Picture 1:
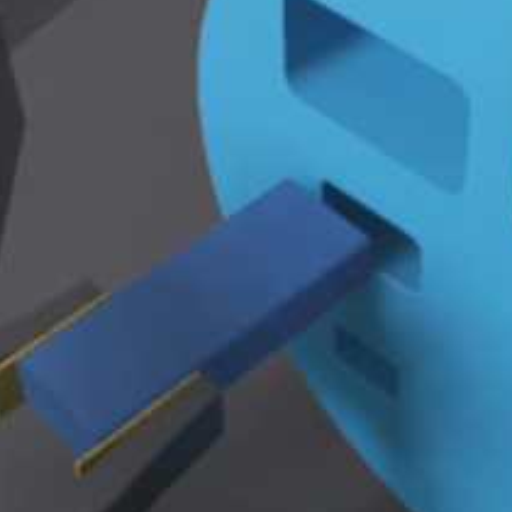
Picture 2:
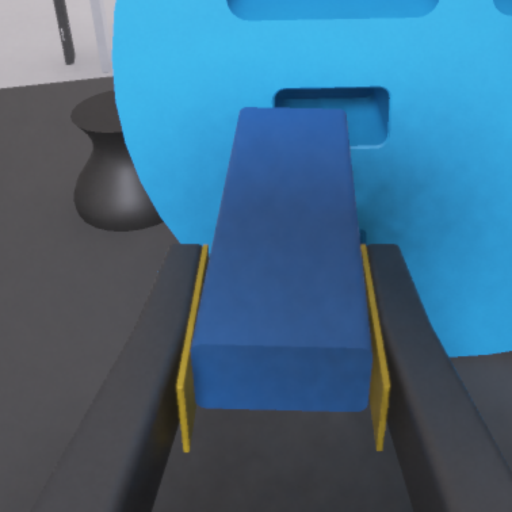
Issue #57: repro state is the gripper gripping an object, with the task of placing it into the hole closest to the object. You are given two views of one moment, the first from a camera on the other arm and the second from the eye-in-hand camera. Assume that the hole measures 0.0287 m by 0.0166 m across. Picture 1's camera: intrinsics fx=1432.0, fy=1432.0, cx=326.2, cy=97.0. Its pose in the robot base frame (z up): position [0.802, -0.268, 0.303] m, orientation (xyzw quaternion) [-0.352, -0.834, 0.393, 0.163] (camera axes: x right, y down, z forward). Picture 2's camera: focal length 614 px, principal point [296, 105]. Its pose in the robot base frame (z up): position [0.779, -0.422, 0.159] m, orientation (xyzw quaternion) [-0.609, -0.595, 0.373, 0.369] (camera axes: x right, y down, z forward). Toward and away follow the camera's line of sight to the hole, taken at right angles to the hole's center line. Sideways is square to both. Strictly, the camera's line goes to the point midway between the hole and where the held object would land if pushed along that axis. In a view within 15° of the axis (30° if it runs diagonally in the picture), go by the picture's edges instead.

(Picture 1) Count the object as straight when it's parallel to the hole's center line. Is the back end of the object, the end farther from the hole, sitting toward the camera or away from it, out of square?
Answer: Away from it
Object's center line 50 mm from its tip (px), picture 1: [145, 358]
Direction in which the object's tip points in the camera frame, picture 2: [0.02, -0.48, 0.88]
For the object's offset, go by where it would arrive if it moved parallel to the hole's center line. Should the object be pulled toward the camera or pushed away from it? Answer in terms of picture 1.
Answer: pulled
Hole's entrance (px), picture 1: [368, 237]
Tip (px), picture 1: [327, 228]
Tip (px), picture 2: [292, 133]
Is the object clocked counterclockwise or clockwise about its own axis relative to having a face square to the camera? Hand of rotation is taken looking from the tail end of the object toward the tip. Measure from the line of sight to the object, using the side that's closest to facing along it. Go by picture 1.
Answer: Counterclockwise
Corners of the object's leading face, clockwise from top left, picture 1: [285, 174], [371, 238], [370, 283], [286, 219]
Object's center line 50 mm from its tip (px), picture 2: [285, 278]
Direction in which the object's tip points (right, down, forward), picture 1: [0.72, -0.47, 0.51]
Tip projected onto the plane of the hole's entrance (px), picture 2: [292, 128]
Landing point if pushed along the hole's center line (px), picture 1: [334, 223]
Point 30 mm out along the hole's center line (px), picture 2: [341, 186]
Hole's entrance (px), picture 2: [331, 119]
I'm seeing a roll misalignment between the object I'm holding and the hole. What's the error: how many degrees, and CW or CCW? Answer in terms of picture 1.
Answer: 2° CW
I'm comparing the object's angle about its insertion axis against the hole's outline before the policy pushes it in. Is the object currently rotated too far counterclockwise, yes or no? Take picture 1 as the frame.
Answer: No.
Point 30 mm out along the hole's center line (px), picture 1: [266, 314]
